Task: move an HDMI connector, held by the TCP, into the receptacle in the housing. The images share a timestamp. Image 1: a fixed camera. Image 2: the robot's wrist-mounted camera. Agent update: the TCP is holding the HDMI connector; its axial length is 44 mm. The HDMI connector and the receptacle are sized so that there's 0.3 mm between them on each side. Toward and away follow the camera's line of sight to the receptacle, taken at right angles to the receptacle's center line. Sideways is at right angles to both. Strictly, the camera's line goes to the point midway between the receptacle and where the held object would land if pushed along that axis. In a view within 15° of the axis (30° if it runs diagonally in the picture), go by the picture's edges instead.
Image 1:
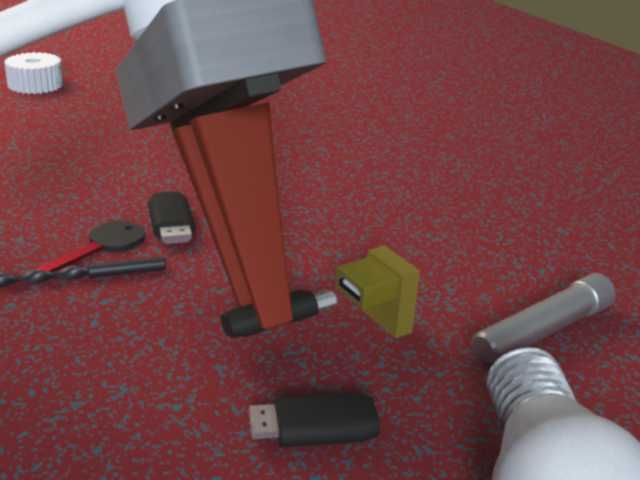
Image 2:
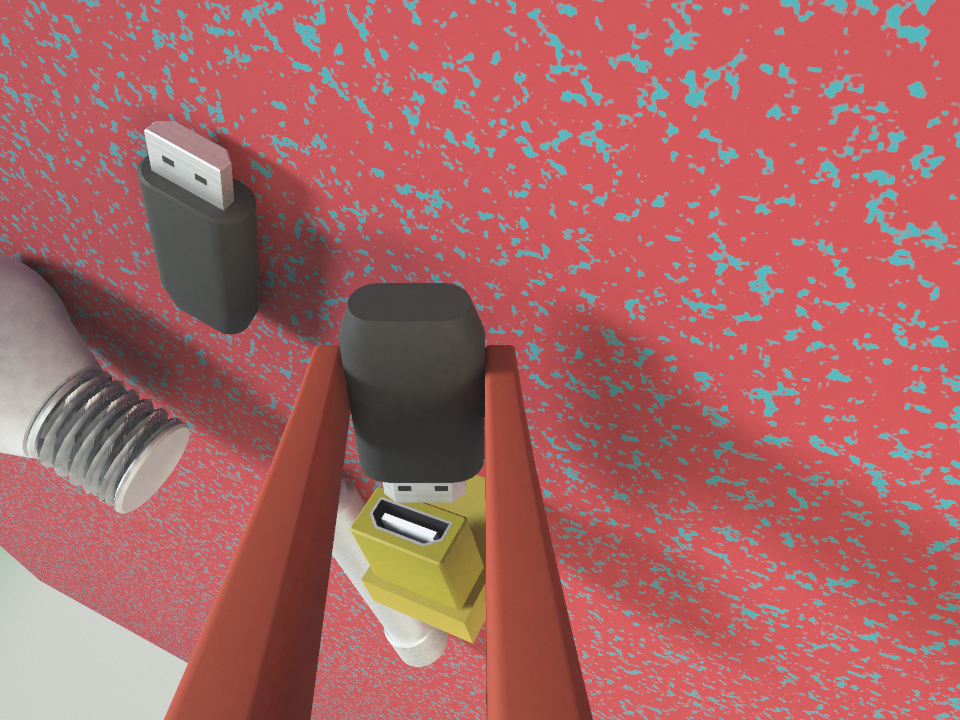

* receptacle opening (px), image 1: (349, 288)
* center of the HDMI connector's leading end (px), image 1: (330, 295)
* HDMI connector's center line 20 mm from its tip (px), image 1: (283, 309)
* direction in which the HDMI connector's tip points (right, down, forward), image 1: [0.91, -0.25, 0.34]
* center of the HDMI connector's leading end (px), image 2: (424, 492)
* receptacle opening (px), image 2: (407, 523)
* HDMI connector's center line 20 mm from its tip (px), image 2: (418, 416)
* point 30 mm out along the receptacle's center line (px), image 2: (359, 417)
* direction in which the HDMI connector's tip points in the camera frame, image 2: [0.00, 0.71, 0.71]
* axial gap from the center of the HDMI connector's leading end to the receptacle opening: 6.8 mm
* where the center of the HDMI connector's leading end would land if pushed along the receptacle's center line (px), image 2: (433, 513)
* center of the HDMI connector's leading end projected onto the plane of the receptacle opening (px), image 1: (344, 291)
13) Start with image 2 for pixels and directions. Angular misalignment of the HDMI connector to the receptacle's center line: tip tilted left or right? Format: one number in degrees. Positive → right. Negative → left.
-10
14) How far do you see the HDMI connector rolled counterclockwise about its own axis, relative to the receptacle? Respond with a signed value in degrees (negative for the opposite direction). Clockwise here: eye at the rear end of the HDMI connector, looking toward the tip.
+28
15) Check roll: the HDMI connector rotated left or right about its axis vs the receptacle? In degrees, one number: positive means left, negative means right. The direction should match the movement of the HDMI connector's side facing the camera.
-28
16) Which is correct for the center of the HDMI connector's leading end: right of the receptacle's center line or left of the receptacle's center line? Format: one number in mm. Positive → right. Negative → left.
+4.9
